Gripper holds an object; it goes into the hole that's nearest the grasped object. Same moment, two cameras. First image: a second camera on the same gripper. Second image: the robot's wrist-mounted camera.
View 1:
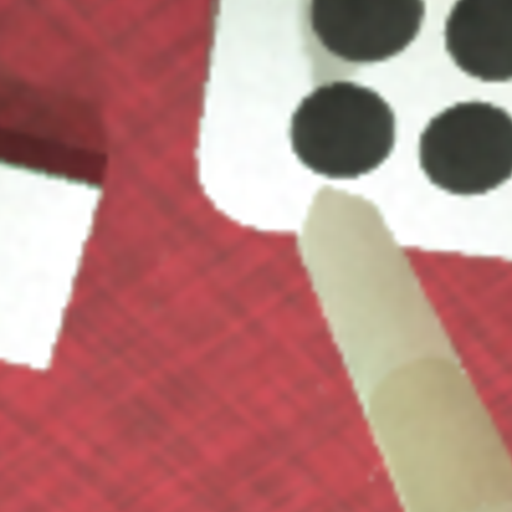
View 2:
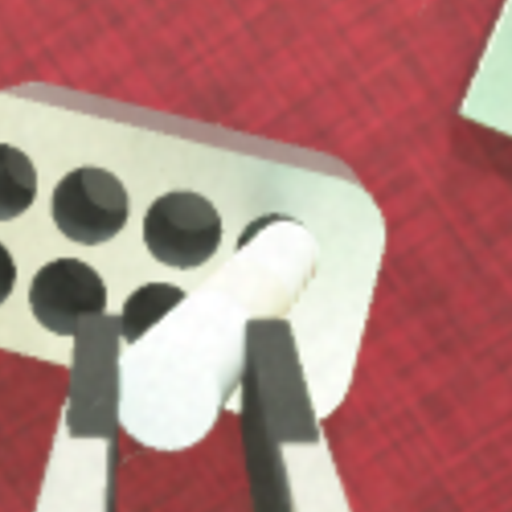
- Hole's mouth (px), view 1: (343, 131)
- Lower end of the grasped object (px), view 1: (324, 193)
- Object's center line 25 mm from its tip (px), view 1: (367, 287)
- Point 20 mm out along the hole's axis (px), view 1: (350, 198)
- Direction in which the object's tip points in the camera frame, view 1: [-0.28, -0.46, 0.84]
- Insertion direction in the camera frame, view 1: [-0.10, -0.47, 0.88]
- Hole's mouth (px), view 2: (275, 253)
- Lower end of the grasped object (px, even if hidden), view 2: (295, 245)
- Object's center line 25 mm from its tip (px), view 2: (274, 269)
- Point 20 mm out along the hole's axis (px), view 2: (277, 274)
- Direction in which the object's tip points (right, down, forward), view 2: [0.27, -0.02, 0.96]
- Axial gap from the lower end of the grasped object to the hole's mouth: 11.2 mm
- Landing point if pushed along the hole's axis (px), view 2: (293, 235)
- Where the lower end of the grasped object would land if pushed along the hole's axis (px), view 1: (321, 156)
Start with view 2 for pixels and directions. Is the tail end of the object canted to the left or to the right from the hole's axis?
Left
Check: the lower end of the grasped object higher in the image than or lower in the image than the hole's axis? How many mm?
Higher, 3.9 mm
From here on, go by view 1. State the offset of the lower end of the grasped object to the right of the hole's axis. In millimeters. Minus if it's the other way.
-3.7
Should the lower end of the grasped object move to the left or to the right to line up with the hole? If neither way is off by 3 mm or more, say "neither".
Right
